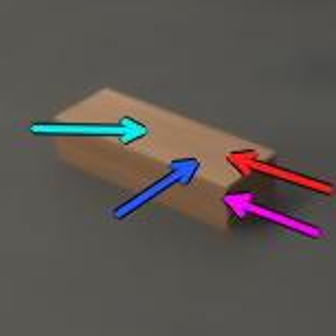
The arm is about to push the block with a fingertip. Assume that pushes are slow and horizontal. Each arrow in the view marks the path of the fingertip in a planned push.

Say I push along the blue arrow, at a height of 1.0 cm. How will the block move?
It slides, and turns counterclockwise by about 30° (seen from above).
